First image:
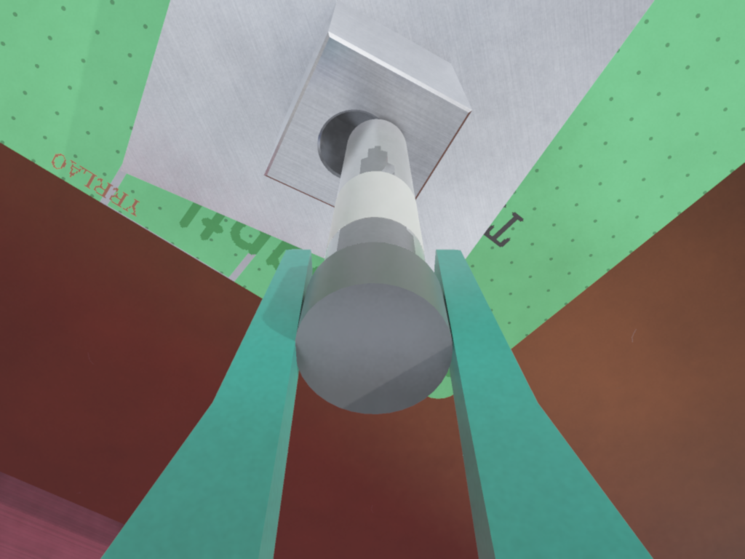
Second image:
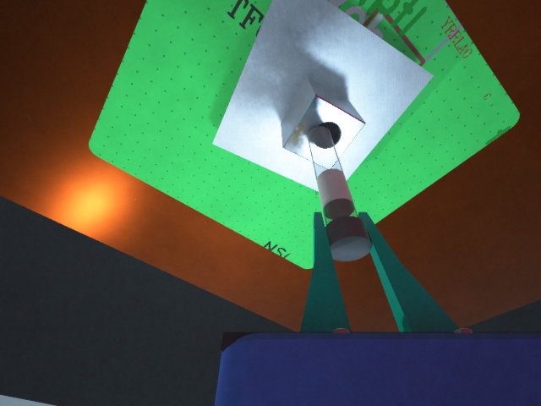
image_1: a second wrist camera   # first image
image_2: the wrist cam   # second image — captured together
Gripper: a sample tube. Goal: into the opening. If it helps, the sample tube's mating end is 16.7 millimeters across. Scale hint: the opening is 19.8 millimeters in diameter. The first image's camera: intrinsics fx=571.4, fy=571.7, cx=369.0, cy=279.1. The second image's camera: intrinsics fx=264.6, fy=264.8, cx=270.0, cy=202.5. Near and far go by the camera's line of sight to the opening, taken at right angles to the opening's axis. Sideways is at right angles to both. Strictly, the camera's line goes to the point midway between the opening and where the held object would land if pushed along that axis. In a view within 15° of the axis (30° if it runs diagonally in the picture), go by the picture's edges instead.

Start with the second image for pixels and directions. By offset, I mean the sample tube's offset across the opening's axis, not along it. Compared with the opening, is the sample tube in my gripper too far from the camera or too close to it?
It's too close to the camera.
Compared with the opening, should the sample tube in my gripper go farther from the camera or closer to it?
It should go farther from the camera.
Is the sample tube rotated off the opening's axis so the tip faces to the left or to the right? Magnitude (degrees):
2 degrees right
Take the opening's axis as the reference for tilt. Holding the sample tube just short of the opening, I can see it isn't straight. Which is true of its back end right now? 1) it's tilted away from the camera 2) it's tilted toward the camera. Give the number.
1
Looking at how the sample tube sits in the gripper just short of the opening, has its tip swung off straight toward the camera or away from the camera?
Its tip has swung 7° toward the camera.
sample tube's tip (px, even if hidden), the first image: [376, 148]
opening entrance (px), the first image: [354, 146]
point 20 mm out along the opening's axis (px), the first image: [353, 176]
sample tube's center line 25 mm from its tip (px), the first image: [376, 175]
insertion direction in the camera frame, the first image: [0.00, -0.57, 0.82]
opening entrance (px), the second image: [327, 135]
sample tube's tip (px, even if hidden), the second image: [318, 136]
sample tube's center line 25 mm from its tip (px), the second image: [324, 156]
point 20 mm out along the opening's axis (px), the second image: [332, 147]
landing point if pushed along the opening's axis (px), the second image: [318, 135]
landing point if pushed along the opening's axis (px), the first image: [376, 147]
